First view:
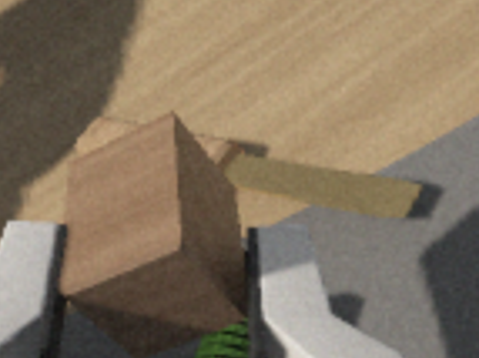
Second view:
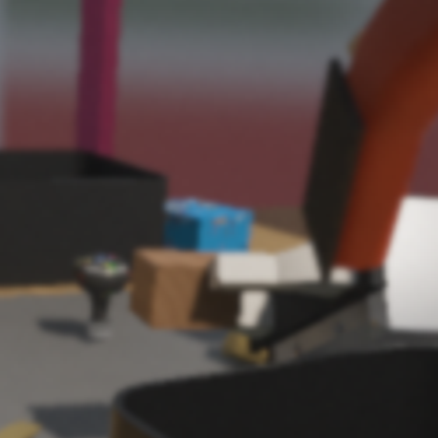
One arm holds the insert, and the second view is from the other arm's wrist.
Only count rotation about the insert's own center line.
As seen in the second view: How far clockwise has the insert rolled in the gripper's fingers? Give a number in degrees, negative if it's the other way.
31
